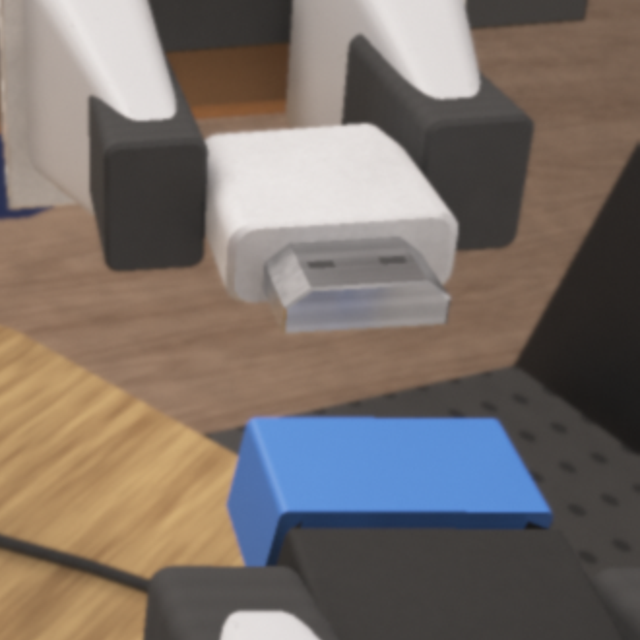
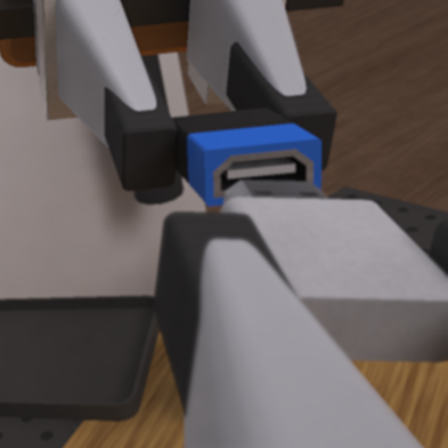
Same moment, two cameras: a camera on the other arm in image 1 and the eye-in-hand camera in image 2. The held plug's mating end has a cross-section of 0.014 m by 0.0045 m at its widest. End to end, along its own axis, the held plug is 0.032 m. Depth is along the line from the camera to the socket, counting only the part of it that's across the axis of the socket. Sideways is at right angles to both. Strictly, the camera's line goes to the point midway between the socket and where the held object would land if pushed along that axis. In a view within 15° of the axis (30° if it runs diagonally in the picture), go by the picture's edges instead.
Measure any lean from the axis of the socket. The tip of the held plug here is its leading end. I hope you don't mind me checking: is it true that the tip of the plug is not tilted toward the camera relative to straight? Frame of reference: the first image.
No
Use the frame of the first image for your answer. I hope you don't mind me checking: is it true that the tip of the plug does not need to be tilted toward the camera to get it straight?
Yes
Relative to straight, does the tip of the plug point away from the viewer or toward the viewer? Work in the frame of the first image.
toward
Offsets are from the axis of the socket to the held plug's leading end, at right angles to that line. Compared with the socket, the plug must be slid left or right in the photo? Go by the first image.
Left
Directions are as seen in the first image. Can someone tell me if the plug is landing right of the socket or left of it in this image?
It's landing right of it.
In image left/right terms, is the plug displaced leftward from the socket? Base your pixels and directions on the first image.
No
